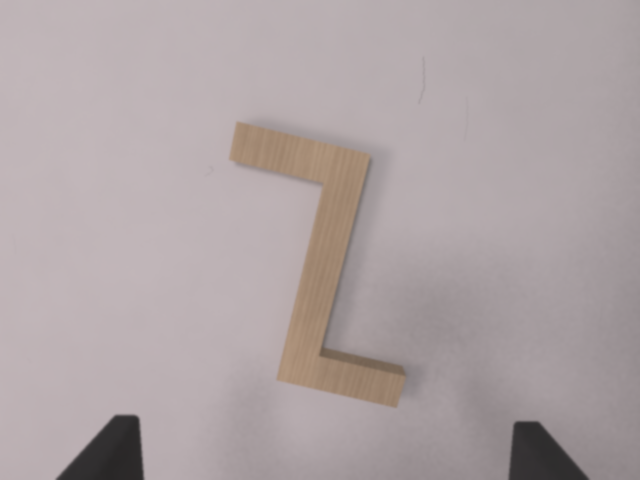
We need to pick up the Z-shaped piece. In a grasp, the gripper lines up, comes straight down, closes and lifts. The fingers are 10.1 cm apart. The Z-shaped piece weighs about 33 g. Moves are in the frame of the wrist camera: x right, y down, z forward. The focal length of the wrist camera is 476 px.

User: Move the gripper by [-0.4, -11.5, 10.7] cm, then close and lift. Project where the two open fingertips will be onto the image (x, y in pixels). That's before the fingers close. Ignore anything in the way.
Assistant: [214, 126] and [417, 127]

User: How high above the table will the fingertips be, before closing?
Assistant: 0.7 cm

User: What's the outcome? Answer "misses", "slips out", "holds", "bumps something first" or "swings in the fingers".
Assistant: slips out
